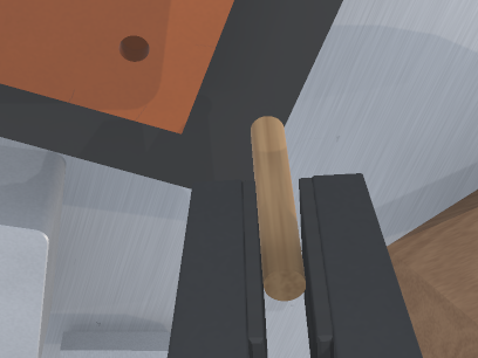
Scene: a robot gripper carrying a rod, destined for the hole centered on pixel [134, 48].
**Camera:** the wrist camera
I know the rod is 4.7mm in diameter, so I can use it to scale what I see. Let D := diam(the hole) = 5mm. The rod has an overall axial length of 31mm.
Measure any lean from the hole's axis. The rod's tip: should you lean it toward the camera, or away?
toward

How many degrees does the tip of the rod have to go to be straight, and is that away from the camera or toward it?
2°, toward the camera

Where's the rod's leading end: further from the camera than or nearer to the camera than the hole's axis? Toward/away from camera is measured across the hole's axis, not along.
Nearer

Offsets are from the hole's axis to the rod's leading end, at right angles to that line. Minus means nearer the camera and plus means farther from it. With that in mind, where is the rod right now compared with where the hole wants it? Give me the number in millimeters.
-2 mm

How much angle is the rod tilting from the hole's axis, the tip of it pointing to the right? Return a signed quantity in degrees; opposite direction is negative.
-1

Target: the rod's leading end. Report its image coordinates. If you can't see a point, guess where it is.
[267, 130]

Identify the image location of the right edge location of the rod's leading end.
[284, 130]

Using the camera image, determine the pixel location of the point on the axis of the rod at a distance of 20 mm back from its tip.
[277, 221]

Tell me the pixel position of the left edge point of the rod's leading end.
[250, 129]

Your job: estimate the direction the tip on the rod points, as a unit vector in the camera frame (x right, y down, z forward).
[0.06, -0.49, 0.87]

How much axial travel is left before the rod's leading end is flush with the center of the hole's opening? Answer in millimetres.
24 mm

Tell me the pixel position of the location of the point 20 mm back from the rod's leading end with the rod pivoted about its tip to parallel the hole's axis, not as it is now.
[274, 226]

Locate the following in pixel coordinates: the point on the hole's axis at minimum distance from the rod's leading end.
[121, 136]

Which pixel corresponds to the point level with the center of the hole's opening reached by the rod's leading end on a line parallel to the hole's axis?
[260, 42]
